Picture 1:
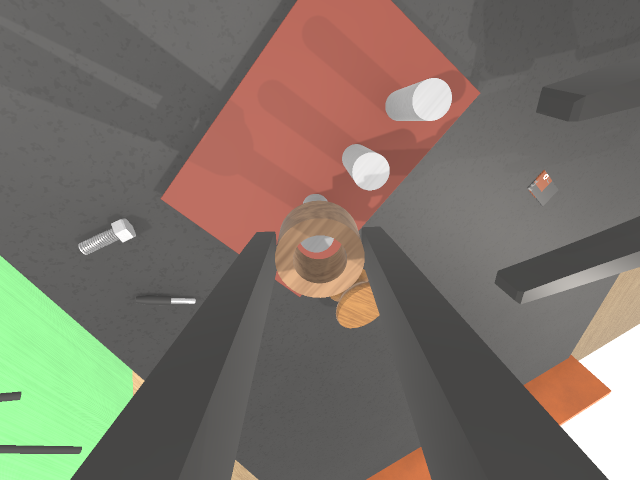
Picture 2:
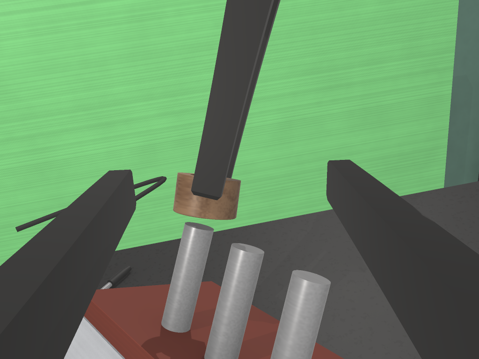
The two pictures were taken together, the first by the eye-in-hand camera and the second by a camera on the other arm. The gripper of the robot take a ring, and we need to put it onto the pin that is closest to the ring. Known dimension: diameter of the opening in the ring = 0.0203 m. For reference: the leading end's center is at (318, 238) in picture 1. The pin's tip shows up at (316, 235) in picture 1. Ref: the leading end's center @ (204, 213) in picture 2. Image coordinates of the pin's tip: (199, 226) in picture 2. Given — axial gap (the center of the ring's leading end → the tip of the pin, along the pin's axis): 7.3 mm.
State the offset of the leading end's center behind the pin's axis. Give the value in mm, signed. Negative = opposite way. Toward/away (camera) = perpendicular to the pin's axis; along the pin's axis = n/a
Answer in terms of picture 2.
-1.2
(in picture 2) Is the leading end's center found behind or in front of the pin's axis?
in front
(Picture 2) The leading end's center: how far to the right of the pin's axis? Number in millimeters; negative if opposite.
1.2
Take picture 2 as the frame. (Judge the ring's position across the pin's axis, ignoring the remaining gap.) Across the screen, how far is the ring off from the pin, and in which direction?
1.2 mm to the right
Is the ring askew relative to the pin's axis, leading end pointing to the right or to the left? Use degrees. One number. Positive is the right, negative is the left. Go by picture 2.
6
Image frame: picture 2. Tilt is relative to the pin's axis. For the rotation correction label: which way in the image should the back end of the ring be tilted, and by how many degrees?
Right, 6°
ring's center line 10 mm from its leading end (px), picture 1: (319, 248)
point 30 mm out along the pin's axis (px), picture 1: (317, 261)
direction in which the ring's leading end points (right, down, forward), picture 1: [-0.04, -0.43, 0.90]
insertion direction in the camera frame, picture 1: [-0.04, -0.33, 0.94]
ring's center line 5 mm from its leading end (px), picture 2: (206, 204)
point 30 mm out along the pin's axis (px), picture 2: (212, 171)
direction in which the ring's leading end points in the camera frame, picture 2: [-0.13, 0.99, 0.05]
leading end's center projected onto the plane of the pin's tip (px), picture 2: (201, 227)
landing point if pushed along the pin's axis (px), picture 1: (318, 232)
